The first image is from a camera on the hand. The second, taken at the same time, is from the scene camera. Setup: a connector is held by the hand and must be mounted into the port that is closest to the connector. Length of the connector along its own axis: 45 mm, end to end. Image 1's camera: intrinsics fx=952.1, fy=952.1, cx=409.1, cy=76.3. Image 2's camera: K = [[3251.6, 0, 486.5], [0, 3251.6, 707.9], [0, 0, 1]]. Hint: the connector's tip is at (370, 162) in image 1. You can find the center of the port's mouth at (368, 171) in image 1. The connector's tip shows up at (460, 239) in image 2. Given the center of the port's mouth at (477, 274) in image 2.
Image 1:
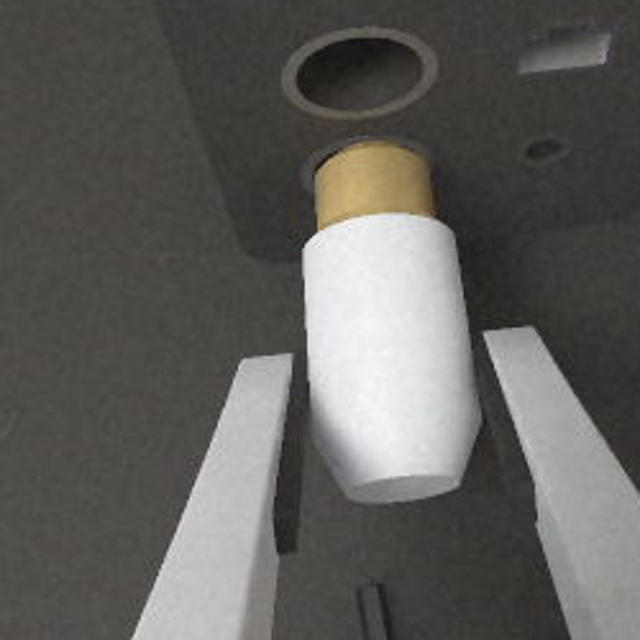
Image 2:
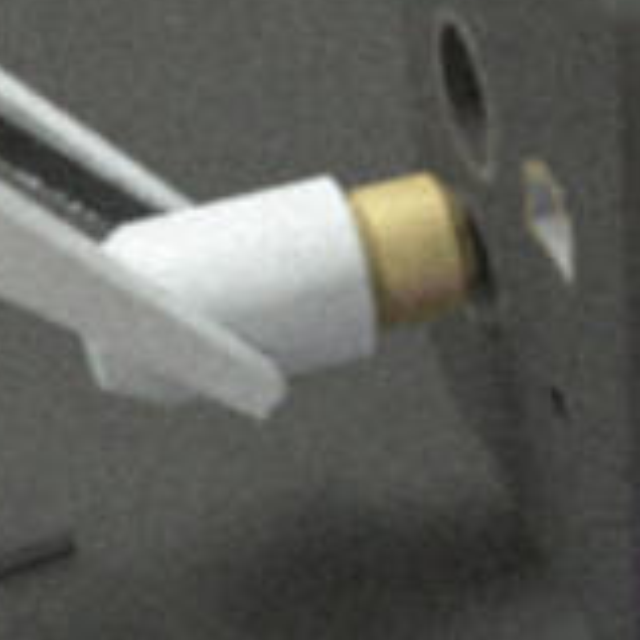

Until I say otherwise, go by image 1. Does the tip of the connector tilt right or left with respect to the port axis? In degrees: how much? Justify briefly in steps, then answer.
Tip at (370, 162)
30 mm back along its center line: (390, 362)
If it were straight, that would be at (395, 362)
The difference has a component of 5.1 px left
At about 7.75 px/mm, that's 5.1 / 7.75 = 0.7 mm
Its rear end leans asin(0.7 / 30) = 1° that way, so its tip points right
So: Right, 1 degree

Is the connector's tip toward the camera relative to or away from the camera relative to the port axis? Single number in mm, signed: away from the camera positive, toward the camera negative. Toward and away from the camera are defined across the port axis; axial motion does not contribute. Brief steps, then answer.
Image 1: tip at (370, 162), port at (368, 171)
Image 2: tip at (460, 239), port at (477, 274)
Let g be the gap along the axis, d the offset away from image 1's camera, and s the offset to the right in image 1
s ≈ 0.6 mm
In image 1 it looks -1.3 mm out along the axis: 0.87 g + 0.49 d = -1.3
In image 2 it looks -4.5 mm across the axis (down is positive): 0.8 d + 0.6 s = -4.5
Solving: g = 1.9 mm, d = -6.1 mm
So: -6.1

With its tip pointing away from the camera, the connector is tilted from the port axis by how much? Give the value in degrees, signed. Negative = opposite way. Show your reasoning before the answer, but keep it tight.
If it were straight, the connector would be seen about 60° from end-on
It's seen about 60° from end-on
Its rear end leans 60 - 60 = 0°
So: 0
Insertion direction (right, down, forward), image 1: [-0.13, -0.81, 0.57]
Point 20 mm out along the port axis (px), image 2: (318, 316)
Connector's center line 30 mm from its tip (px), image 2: (216, 299)
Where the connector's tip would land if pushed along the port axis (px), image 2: (475, 235)
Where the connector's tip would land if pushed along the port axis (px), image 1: (369, 150)
